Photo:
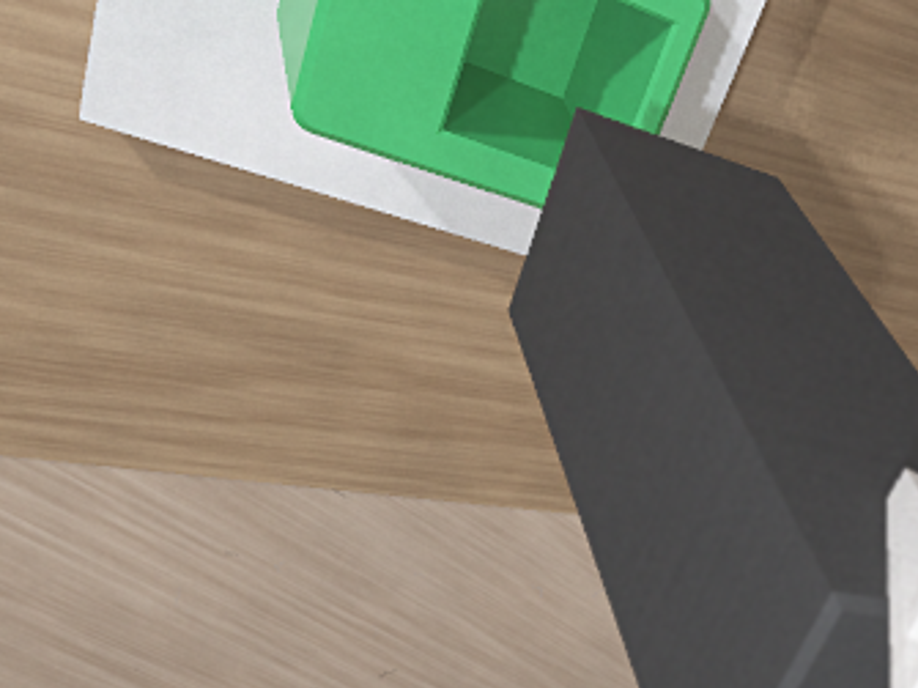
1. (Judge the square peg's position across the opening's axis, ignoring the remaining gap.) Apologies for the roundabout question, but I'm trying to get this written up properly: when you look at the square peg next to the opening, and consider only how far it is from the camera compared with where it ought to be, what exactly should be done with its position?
Move it closer to the camera

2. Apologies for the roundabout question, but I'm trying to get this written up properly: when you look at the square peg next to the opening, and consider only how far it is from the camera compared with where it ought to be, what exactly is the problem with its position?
It's too far from the camera

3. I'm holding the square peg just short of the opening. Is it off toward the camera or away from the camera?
It's off away from the camera.
